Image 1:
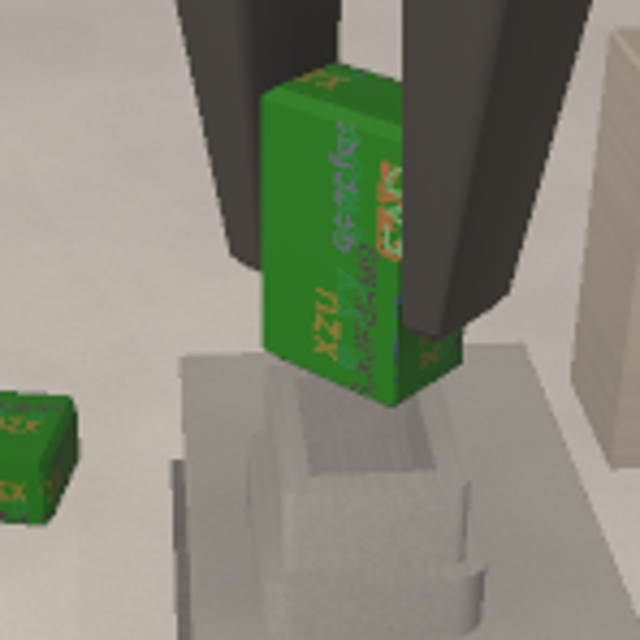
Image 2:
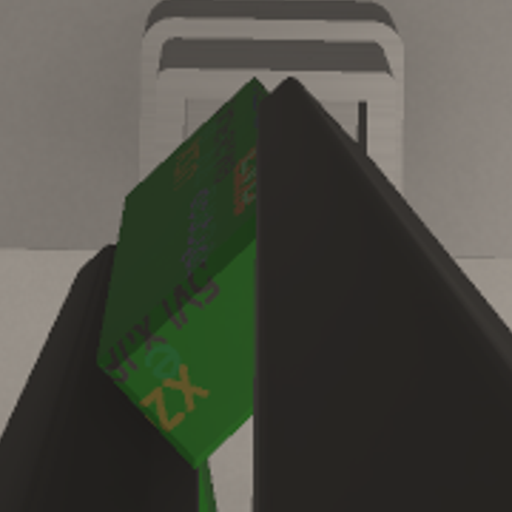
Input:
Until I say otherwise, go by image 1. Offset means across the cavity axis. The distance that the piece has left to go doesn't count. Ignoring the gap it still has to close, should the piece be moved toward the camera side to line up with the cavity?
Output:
Yes

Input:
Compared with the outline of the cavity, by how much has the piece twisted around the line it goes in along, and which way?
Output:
Anticlockwise, 44°.

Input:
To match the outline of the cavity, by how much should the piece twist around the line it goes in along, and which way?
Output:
Clockwise, 44°.

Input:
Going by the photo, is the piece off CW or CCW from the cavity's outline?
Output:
It's off 44° CCW.
